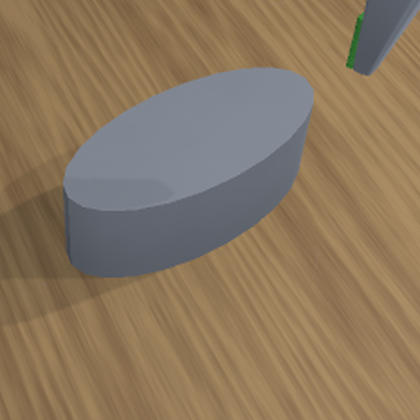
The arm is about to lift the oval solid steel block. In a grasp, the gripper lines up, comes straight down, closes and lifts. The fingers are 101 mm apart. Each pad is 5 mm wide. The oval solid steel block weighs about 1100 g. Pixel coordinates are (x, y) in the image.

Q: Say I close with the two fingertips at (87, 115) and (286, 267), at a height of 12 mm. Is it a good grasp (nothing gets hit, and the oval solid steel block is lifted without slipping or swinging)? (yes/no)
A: yes
